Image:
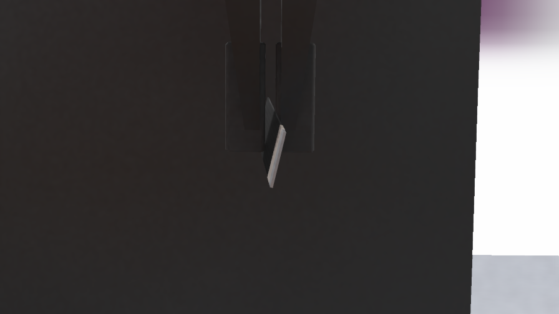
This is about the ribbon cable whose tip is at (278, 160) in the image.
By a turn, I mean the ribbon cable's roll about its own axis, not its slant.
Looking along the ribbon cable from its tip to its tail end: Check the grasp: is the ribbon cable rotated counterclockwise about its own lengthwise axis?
no
